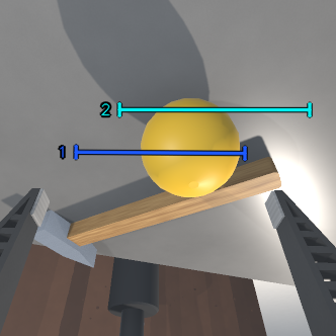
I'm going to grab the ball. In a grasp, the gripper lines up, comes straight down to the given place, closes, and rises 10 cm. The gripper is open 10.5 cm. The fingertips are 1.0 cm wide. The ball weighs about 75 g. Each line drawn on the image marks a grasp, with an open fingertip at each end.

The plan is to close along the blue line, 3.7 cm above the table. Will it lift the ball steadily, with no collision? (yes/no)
yes
